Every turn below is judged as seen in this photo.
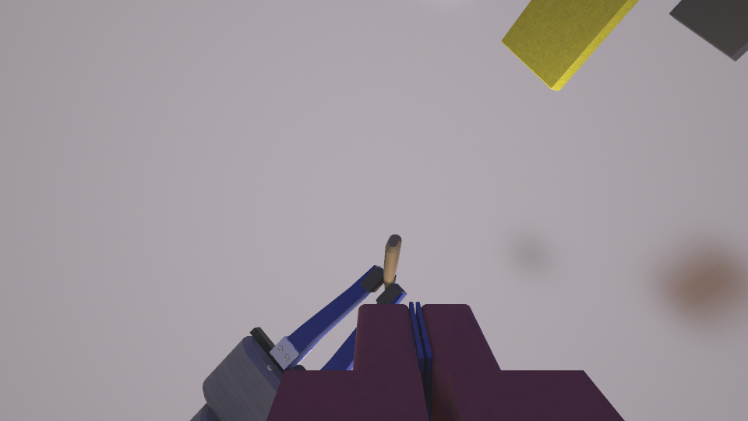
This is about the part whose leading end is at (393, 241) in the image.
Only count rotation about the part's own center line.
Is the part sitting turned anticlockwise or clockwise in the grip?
Anticlockwise
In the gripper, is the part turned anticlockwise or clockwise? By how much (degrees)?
Anticlockwise, 23°
